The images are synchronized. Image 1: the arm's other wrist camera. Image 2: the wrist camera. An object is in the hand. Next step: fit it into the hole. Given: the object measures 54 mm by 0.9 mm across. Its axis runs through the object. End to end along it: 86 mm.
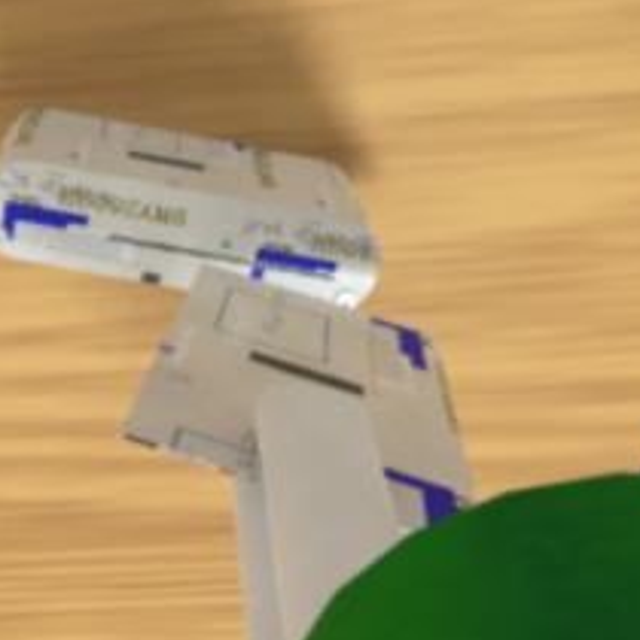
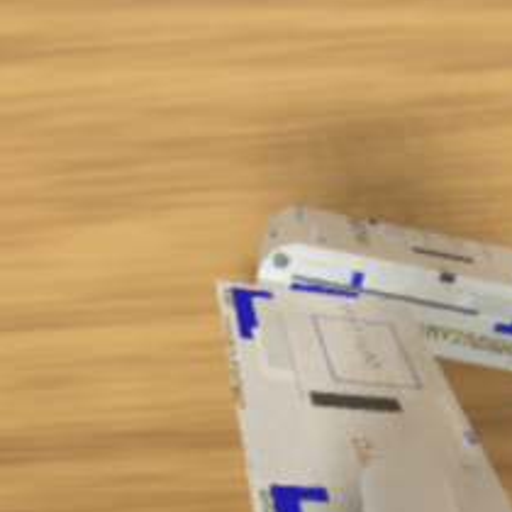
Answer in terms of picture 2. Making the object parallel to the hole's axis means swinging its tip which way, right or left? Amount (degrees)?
8° right
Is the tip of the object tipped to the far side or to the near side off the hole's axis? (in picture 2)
near side
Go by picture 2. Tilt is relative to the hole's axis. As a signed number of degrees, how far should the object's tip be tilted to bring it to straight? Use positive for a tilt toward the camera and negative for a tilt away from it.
-13°
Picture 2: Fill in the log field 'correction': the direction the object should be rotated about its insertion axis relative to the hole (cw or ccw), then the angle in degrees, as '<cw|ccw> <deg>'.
ccw 2
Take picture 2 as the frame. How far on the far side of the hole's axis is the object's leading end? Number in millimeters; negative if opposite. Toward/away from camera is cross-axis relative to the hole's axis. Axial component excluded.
-8.3
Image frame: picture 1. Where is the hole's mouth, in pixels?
(222, 258)
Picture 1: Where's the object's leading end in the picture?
(315, 298)
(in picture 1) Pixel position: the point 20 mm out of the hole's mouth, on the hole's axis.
(228, 301)
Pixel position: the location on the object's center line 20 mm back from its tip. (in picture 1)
(313, 329)
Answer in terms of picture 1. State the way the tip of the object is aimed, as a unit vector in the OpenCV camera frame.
[0.20, -0.20, 0.96]
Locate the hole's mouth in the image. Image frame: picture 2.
(385, 295)
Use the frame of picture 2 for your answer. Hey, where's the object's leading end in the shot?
(313, 293)
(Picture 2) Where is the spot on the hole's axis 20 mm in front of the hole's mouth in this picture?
(393, 325)
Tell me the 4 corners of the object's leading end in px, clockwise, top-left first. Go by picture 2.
(221, 280), (401, 303), (400, 306), (220, 283)
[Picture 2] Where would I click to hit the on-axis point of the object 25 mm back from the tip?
(334, 350)
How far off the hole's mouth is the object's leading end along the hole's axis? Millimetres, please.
10.5 mm
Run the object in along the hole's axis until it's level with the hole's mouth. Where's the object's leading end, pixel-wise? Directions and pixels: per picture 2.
(313, 279)
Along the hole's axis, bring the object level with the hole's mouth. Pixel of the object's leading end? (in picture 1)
(309, 276)
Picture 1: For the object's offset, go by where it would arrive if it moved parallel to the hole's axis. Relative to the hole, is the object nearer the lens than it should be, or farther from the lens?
Farther
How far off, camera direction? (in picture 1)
9.2 mm too far from the camera.
